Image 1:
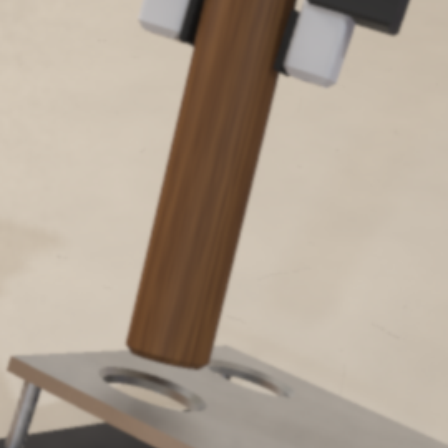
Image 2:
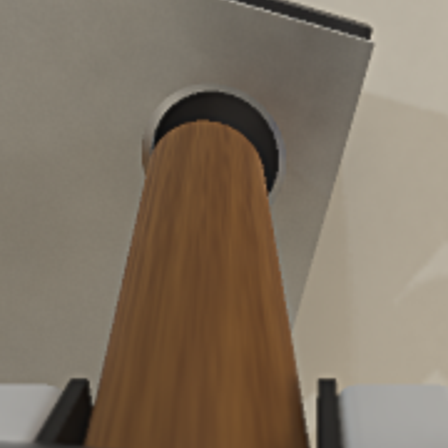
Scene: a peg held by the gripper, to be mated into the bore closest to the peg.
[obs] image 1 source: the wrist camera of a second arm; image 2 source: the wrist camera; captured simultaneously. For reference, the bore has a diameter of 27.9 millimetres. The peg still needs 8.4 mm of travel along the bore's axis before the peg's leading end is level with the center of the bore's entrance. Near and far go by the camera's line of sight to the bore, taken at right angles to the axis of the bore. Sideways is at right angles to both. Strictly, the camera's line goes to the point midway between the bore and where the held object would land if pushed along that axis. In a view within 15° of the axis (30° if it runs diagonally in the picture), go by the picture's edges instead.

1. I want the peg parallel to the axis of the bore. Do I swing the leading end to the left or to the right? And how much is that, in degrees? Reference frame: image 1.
5° left
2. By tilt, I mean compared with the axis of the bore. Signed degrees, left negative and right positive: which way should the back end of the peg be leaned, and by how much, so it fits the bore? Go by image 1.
+5°
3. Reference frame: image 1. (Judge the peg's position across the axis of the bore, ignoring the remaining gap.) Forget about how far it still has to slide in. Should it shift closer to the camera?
Yes
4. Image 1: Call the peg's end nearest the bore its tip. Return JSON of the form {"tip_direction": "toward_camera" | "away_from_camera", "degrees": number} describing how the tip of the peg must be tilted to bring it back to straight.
{"tip_direction": "away_from_camera", "degrees": 7}
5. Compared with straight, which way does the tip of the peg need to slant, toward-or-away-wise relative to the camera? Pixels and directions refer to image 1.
Away from the camera
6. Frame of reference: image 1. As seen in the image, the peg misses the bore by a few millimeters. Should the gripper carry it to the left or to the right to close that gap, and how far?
To the left, 1 mm
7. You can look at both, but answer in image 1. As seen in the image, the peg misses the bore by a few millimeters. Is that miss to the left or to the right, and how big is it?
To the right, 1 mm
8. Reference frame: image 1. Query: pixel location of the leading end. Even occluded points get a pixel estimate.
(165, 360)
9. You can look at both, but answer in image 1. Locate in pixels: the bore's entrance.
(152, 388)
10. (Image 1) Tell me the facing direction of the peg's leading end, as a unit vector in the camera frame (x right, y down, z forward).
[-0.23, 0.96, 0.13]
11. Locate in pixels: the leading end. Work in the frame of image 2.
(206, 176)
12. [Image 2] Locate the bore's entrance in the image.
(214, 161)
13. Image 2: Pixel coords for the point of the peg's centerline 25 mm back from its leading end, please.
(205, 225)
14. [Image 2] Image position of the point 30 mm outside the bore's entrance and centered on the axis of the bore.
(193, 200)
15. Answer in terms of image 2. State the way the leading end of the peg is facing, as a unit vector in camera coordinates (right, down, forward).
[-0.10, -0.57, 0.82]
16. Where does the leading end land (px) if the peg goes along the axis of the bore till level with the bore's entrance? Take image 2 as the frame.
(211, 166)
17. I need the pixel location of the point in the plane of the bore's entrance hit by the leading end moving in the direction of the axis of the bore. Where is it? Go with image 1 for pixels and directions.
(156, 388)
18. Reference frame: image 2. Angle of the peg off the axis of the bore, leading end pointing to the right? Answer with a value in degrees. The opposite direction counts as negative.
-8
